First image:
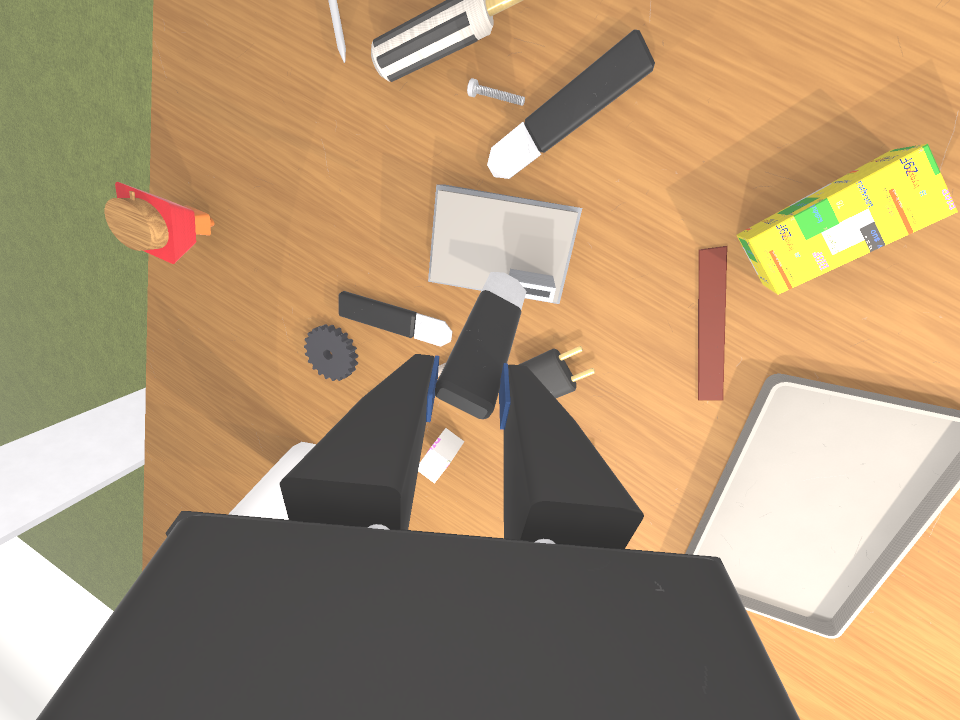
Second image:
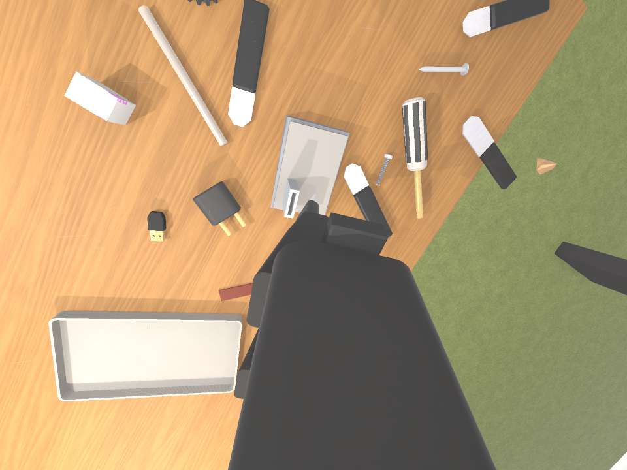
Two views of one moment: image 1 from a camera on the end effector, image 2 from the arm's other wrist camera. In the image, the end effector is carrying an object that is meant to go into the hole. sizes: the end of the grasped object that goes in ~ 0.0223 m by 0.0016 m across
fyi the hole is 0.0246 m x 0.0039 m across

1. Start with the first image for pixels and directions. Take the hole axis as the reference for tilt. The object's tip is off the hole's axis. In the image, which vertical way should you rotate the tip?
Down
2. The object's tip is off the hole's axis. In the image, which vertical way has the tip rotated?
Up
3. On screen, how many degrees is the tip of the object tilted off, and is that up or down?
12°, up
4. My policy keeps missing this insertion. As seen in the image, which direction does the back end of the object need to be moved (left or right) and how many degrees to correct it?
Right, 6 degrees
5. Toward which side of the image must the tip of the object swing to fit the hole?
Left
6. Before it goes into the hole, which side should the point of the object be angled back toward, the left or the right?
It should be angled back toward the left.
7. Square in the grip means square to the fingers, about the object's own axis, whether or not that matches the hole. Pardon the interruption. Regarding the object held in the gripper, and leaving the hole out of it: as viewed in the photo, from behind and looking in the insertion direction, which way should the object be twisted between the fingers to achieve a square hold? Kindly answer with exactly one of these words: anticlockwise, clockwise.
anticlockwise
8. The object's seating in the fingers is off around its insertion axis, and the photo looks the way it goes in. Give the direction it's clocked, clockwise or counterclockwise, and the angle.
clockwise, 18°
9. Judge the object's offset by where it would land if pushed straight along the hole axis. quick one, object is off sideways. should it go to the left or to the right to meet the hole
to the right
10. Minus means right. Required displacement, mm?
-11.7 mm
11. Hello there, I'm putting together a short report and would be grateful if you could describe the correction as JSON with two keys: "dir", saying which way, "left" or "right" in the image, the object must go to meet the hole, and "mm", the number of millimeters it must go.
{"dir": "right", "mm": 11.7}
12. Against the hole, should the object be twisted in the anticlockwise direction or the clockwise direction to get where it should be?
anticlockwise
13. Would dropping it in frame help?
Yes
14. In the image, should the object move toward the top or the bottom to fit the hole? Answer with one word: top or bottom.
bottom
